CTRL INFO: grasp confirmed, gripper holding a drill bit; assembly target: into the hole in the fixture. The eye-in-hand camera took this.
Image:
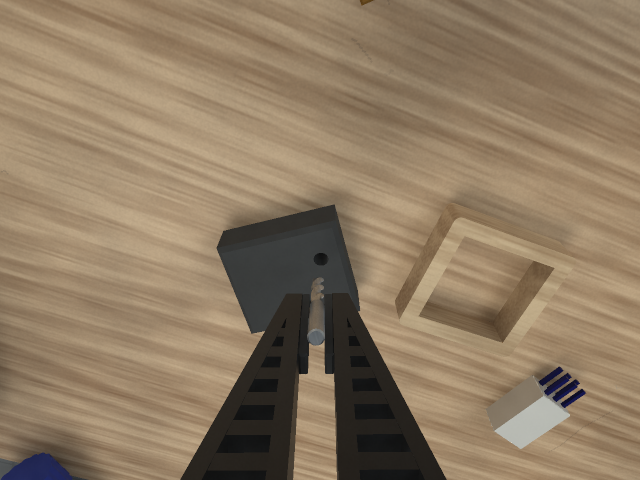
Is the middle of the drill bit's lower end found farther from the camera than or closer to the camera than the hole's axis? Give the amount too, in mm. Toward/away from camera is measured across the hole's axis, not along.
2.1 mm farther
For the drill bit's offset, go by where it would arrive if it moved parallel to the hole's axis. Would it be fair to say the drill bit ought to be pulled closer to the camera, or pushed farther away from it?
pulled
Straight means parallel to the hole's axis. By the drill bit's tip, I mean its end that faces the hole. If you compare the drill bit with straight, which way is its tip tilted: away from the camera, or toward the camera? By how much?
Away from the camera, 19.0 degrees
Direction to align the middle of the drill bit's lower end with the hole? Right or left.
Right
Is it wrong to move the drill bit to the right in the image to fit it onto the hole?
No
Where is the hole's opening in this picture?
(321, 259)
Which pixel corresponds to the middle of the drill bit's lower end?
(318, 280)
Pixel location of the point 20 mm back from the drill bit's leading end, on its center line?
(317, 297)
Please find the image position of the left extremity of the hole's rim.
(313, 259)
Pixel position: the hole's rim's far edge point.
(320, 265)
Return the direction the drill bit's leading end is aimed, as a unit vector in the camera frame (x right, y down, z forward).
[0.00, -0.15, 0.99]
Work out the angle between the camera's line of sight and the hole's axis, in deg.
29.8
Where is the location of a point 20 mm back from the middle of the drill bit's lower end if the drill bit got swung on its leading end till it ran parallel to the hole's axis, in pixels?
(317, 321)
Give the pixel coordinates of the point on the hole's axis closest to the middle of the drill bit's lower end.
(320, 274)
